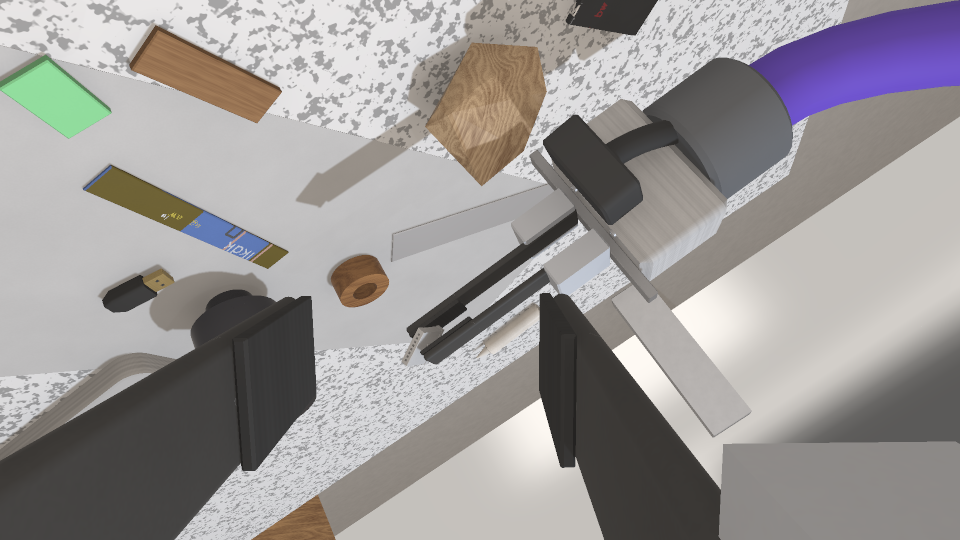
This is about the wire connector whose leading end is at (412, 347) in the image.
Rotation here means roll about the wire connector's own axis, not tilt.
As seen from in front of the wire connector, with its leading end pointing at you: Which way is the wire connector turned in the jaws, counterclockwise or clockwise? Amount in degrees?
18 deg counterclockwise

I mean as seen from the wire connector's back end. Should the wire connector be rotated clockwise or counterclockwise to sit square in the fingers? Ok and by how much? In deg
18 deg counterclockwise
